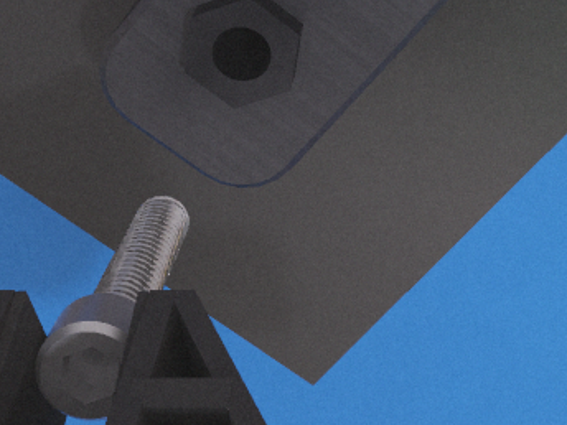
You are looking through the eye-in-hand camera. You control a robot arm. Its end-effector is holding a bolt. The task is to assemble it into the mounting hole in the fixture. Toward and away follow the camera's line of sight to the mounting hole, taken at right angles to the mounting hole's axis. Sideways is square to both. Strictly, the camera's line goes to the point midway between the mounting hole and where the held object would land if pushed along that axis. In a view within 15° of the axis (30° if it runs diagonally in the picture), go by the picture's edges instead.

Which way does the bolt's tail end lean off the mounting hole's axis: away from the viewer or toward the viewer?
Toward

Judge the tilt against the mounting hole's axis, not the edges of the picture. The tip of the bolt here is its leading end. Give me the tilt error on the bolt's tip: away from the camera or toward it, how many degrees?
Away from the camera, 8°

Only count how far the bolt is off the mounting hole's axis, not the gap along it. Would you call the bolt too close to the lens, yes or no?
No

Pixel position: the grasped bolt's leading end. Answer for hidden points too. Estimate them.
(163, 219)

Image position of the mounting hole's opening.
(241, 54)

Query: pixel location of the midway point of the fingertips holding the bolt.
(104, 344)

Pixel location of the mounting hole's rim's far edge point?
(231, 78)

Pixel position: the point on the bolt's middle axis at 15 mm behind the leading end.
(130, 289)

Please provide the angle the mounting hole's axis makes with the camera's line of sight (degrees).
27 deg

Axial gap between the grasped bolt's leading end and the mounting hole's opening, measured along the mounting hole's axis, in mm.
8.6 mm

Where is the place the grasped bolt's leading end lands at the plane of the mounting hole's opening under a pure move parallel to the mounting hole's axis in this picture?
(181, 177)
